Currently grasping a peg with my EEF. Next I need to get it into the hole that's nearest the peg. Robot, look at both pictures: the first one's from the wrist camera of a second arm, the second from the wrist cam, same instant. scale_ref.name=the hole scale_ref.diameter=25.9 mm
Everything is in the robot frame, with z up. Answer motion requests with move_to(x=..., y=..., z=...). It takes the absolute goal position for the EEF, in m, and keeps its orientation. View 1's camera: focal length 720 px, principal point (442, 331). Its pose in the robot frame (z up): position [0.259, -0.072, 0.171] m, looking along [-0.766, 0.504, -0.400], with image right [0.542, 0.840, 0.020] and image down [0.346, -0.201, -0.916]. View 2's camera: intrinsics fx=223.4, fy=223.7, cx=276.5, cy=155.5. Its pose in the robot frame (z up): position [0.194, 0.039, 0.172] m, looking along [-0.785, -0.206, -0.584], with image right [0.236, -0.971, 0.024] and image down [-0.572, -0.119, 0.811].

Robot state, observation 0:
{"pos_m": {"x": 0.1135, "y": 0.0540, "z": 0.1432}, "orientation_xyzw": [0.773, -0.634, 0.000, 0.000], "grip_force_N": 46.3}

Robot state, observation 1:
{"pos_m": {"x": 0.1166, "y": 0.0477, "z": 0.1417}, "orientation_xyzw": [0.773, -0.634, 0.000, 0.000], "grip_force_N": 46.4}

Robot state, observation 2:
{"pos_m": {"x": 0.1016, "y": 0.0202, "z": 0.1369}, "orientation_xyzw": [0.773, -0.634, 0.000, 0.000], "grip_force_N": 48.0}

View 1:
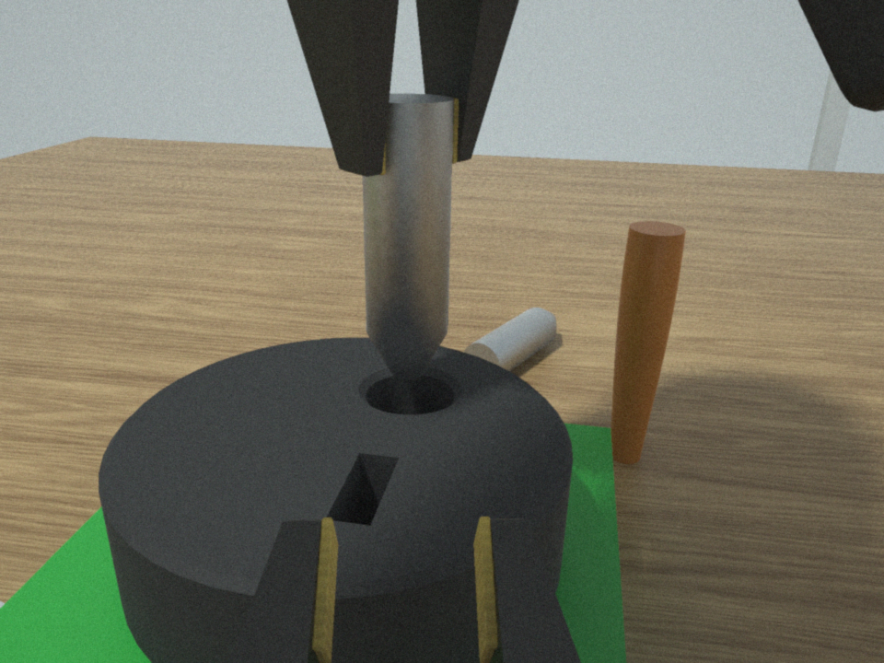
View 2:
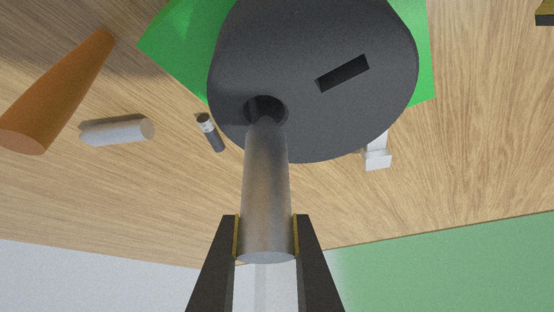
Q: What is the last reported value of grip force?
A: 48.0 N

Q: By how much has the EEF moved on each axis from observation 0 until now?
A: {"x": -0.0119, "y": -0.0338, "z": -0.0063}
